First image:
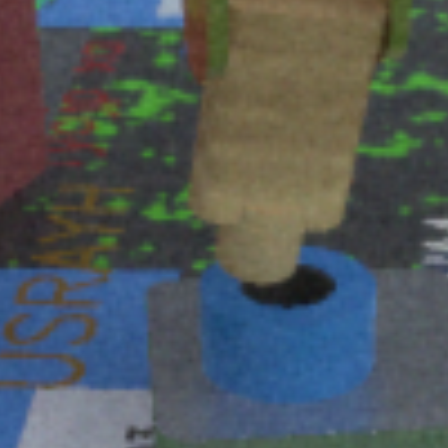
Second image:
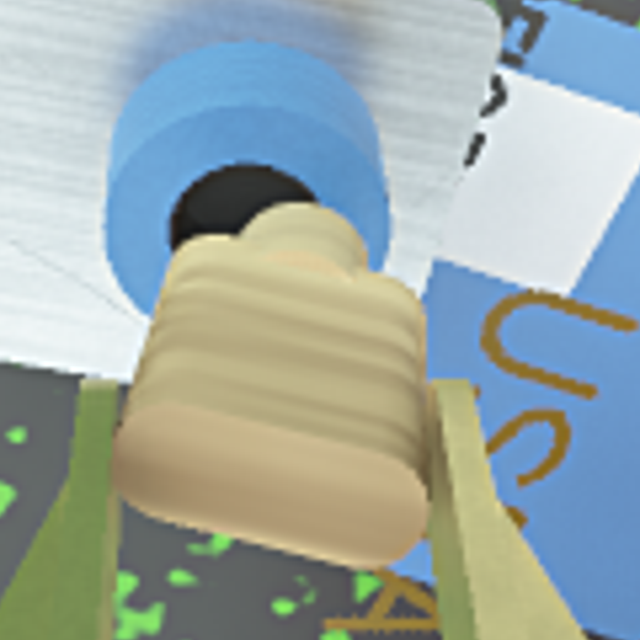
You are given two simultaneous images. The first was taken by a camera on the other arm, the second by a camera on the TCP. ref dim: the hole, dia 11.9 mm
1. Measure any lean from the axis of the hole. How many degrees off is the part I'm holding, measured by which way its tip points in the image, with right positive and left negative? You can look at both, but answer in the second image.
5°
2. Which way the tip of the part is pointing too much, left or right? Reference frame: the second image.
It points too much to the right.
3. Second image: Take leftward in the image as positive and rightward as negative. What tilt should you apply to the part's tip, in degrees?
5°
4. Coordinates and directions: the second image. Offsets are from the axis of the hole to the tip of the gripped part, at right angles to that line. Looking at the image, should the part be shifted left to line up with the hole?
Yes
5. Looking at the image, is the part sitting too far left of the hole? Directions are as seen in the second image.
No
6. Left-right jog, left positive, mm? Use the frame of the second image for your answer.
4 mm
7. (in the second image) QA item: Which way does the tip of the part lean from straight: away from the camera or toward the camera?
The tip leans 12° away from the camera.
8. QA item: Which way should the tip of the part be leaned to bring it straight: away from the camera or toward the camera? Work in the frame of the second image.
The tip should be leaned 12° toward the camera.
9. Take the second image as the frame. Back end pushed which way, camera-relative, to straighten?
Away from the camera.
